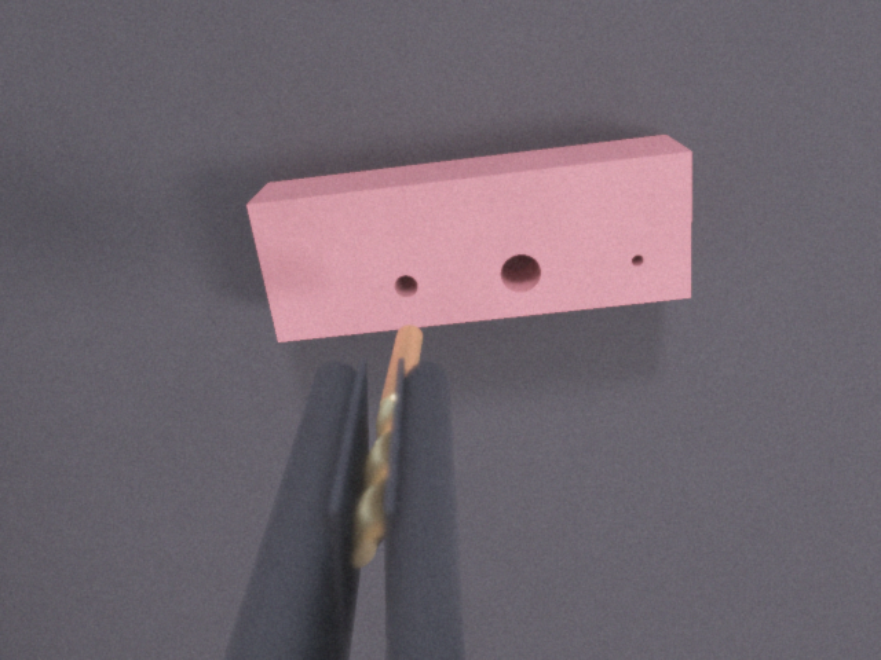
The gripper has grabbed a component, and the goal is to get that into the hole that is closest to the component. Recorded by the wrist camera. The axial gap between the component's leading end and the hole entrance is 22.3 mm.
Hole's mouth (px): [406, 286]
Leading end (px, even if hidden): [410, 335]
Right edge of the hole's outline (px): [417, 287]
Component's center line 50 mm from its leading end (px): [371, 522]
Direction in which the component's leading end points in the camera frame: [0.06, -0.44, 0.89]
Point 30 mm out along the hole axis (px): [396, 348]
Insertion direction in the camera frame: [0.01, -0.40, 0.92]

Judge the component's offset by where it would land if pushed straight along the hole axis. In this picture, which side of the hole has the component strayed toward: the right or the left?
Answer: It has strayed toward the right.

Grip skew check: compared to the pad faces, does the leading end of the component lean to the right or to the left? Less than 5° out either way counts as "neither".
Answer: neither

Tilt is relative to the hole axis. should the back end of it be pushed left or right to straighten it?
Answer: right

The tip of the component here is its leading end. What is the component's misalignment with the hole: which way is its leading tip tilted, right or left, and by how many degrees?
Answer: Right, 2.1 degrees

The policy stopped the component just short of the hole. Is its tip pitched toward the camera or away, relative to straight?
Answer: Its tip is pitched toward the camera.

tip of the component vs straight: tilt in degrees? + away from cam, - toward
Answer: -2.9°
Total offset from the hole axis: 2.1 mm
